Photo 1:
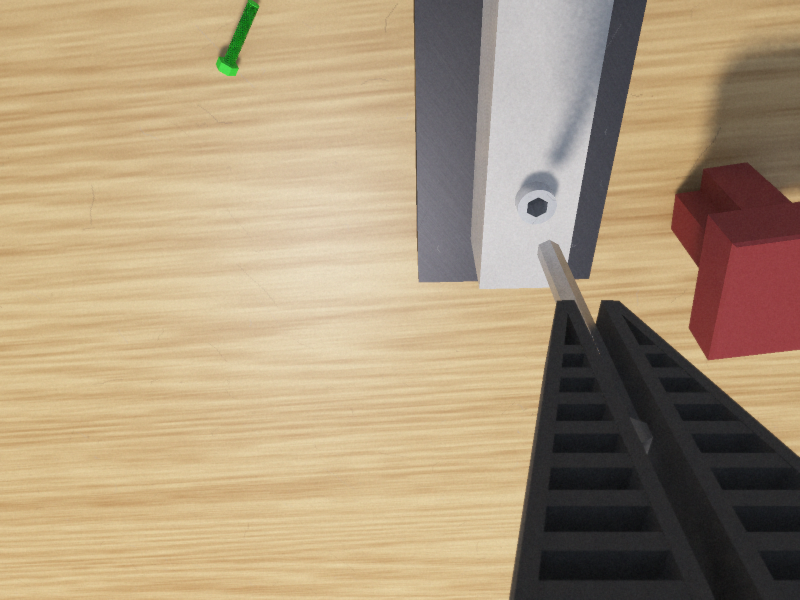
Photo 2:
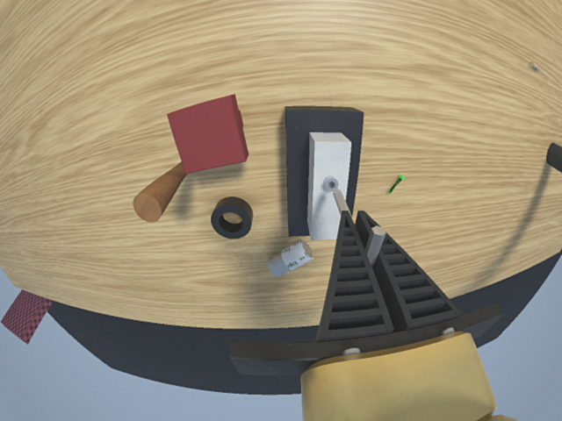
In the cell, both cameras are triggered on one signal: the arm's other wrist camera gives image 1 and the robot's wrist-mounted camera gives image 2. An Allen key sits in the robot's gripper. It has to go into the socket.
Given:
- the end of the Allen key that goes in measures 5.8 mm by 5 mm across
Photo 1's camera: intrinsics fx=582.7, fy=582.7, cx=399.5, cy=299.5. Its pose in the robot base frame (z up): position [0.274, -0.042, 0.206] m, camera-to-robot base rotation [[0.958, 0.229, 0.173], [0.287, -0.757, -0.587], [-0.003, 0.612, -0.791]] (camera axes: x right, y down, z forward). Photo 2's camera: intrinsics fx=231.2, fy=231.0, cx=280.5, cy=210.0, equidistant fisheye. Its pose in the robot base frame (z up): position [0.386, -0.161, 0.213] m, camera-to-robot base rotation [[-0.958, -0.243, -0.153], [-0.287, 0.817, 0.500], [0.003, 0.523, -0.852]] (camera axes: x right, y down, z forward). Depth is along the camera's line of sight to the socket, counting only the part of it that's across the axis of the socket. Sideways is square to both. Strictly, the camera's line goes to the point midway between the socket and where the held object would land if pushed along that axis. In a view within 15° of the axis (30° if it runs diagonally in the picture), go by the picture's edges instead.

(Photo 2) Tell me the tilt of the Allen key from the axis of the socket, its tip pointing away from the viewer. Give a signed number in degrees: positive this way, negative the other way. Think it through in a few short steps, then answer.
Tip at (336, 192)
10 mm back along its center line: (340, 200)
If it were straight, that would be at (340, 199)
The difference has a component of 1.0 px away from the viewer
At about 1.39 px/mm, that's 1.0 / 1.39 = 0.7 mm
Its rear end leans asin(0.7 / 10) = 4° that way, so its tip points toward the viewer
So: -4
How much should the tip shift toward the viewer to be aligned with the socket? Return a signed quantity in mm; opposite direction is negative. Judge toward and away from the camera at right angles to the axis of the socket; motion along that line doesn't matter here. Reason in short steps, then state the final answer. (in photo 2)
Photo 2: tip at (336, 192), socket at (331, 185)
Photo 1: tip at (547, 249), socket at (537, 207)
Let g be the gap along the axis, d the offset away from photo 2's camera, and s the offset to the right in photo 2
s ≈ 1.3 mm
In photo 2 it looks 5.5 mm out along the axis: 0.47 g + 0.88 d - 0.01 s = 5.5
In photo 1 it looks 10.6 mm out along the axis: 0.52 g - 0.85 d + 0.04 s = 10.6
Solving: g = 16.3 mm, d = -2.4 mm
So: -2.4
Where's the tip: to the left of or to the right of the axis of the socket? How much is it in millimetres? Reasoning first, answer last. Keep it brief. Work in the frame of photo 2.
Tip at (336, 192), socket at (331, 185)
Gap along the axis ≈ 16.3 mm
Pushed straight in, it lands at (331, 181)
Its miss has a component of 1.8 px to the right
Scale that way ≈ 1.4 px/mm
Offset = 1.8 / 1.4 = 1.3 mm
So: 1.3 mm right
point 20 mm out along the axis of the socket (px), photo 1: (552, 247)
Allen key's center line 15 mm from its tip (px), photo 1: (560, 280)
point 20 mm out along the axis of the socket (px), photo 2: (337, 198)
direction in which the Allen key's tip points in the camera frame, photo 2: [-0.01, -0.59, 0.81]
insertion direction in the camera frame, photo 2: [0.00, -0.52, 0.85]
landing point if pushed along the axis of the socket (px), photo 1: (535, 216)
